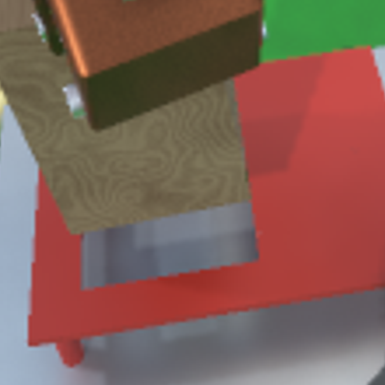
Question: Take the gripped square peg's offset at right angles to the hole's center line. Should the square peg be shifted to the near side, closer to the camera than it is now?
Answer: Yes
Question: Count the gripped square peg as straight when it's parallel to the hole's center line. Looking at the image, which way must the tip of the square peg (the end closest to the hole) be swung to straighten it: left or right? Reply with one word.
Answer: left
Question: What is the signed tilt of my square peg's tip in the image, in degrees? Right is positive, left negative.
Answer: 3.3°
